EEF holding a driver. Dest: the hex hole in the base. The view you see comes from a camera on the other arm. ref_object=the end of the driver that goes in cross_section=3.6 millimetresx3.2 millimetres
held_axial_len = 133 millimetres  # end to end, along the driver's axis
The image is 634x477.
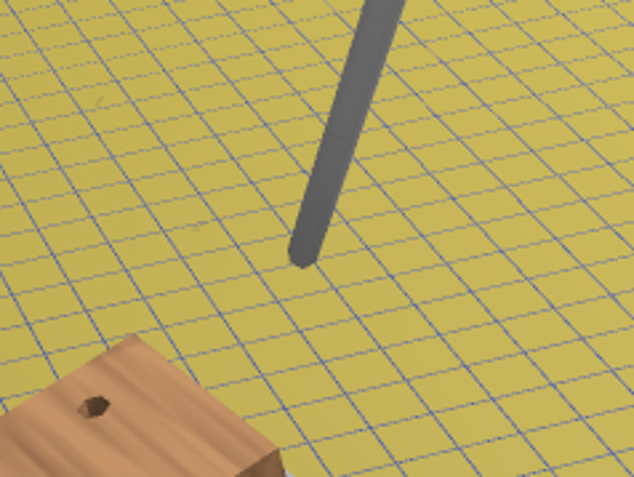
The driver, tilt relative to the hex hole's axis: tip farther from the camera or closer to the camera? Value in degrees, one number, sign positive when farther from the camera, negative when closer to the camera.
29
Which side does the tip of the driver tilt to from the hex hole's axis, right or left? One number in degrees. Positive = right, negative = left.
-13
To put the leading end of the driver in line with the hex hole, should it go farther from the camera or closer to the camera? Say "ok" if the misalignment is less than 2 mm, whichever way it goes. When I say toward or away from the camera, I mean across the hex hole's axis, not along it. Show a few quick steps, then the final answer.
Tip at (301, 255), hex hole at (93, 407)
Gap along the axis ≈ 3.1 mm
Pushed straight in, it lands at (306, 277)
Its miss has a component of 63.5 px farther from the camera
Scale that way ≈ 5.46 px/mm
Offset = 63.5 / 5.46 = 11.6 mm
Final answer: closer
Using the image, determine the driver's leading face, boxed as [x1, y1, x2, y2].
[287, 241, 315, 269]
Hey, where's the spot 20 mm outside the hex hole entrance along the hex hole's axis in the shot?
(44, 263)
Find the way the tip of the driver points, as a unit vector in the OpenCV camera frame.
[-0.08, 0.25, 0.96]
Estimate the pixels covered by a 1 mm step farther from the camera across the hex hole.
5.6
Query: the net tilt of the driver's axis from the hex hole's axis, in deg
32°
